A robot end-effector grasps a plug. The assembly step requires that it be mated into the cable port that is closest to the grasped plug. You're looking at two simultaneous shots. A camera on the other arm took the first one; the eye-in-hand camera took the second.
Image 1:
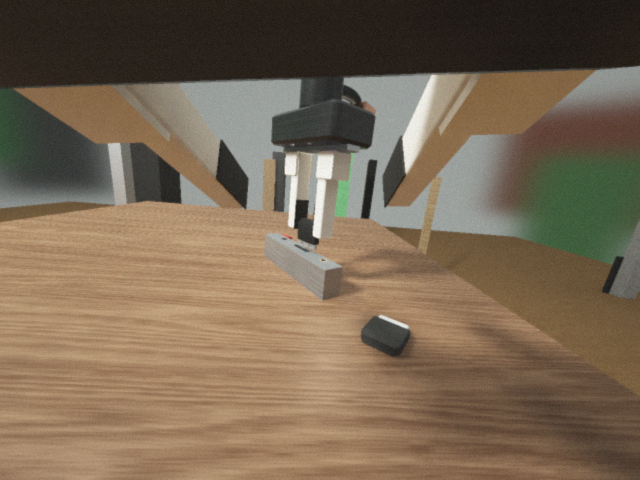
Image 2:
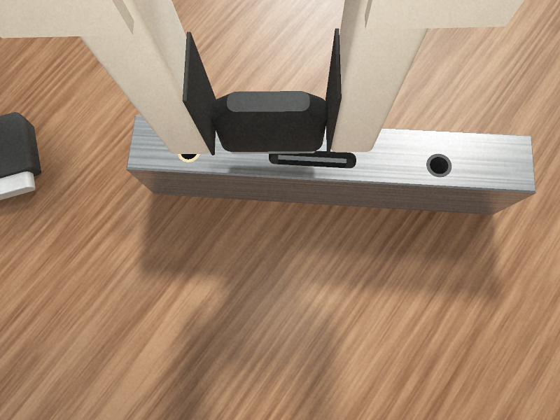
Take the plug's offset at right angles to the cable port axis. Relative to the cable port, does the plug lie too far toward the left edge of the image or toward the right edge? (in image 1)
It lies too far toward the right edge.
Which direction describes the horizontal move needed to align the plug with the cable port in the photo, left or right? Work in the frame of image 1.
Left
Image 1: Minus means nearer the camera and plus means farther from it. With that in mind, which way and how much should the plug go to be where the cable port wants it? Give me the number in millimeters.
+13.6 mm
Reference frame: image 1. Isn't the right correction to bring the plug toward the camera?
No
